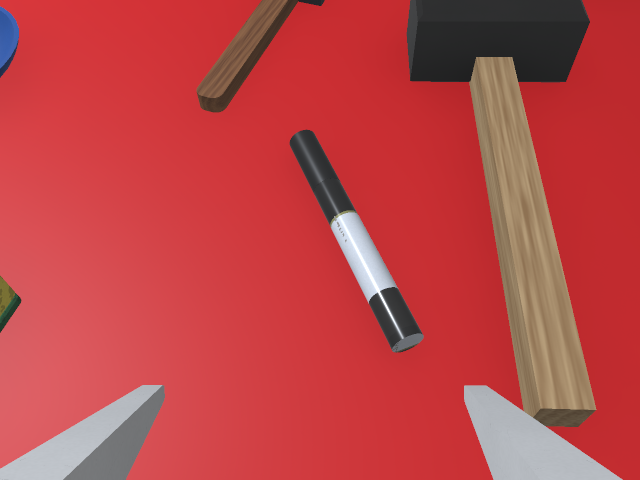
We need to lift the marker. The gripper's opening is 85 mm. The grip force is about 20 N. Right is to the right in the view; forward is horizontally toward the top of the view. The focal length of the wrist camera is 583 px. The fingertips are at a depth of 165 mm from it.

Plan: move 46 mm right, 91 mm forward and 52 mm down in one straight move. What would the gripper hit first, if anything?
Nothing
